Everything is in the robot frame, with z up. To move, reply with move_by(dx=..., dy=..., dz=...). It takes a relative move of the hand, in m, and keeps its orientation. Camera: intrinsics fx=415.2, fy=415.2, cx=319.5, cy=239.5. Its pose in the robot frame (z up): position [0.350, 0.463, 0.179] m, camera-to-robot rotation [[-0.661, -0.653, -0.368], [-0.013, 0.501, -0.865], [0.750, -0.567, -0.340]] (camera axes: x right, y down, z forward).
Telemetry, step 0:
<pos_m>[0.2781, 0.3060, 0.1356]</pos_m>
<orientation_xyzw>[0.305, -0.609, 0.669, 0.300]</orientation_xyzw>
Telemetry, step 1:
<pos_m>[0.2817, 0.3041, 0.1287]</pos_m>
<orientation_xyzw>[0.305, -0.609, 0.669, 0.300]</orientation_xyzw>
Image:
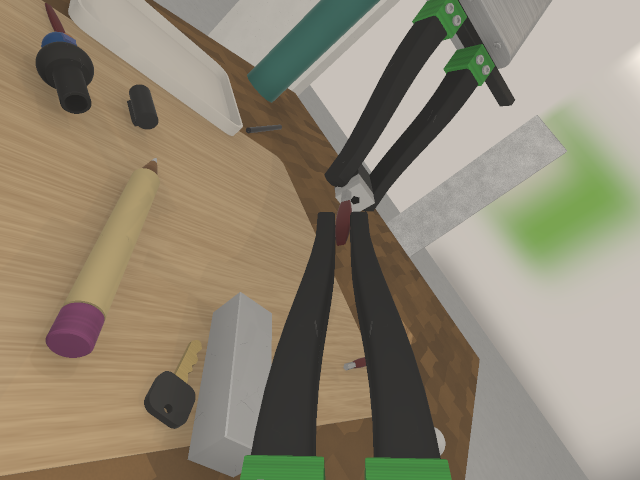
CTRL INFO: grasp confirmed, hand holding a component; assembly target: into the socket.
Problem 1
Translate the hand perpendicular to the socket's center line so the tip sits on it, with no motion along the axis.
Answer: move_by(dx=-0.0088, dy=-0.0010, dz=-0.0011)
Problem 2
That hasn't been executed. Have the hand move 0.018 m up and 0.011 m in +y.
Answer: move_by(dx=0.0000, dy=0.0110, dz=0.0180)
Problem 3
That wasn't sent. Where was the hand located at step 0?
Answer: [0.2781, 0.3060, 0.1356]
